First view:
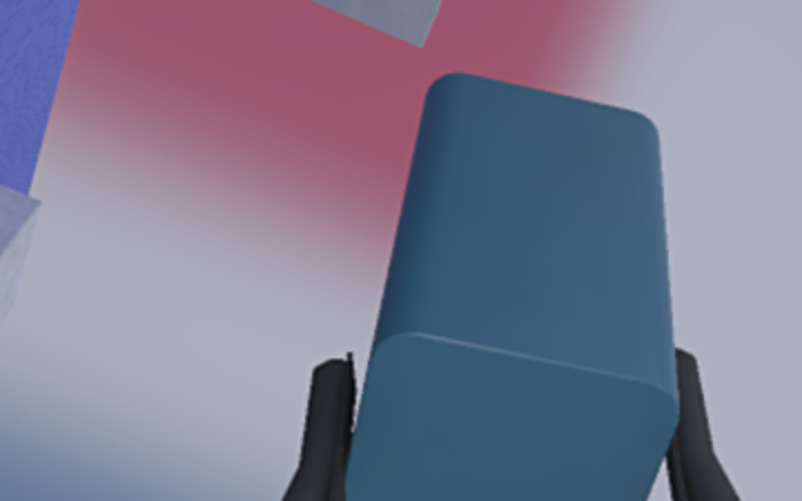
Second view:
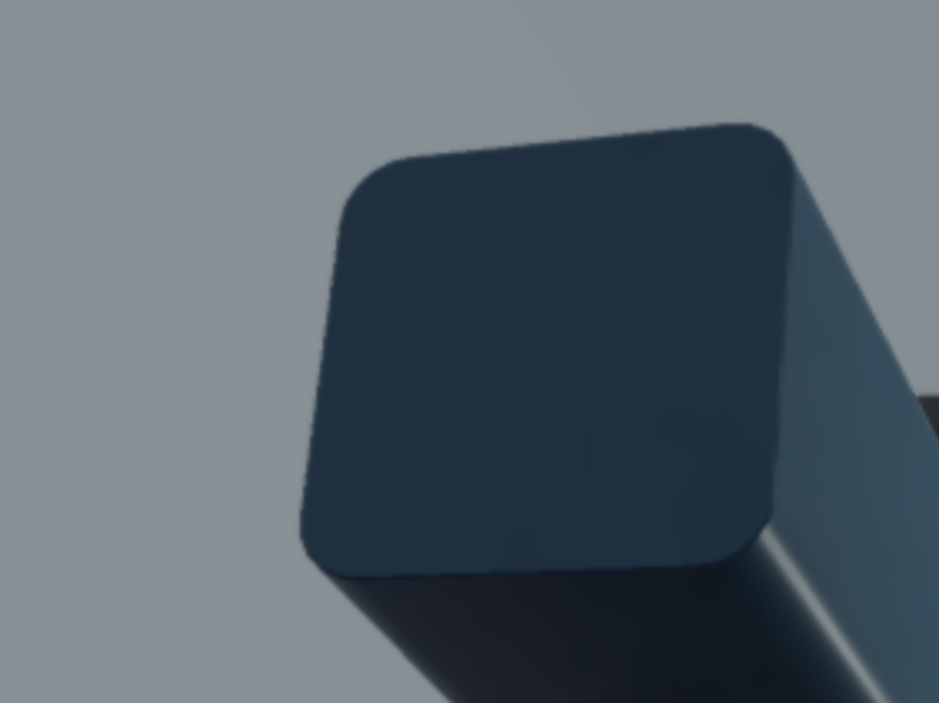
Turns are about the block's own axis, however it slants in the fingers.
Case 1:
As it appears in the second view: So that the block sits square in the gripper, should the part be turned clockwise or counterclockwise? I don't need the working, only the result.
clockwise

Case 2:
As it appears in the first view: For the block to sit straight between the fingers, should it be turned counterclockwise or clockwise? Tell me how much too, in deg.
14.1 degrees counterclockwise
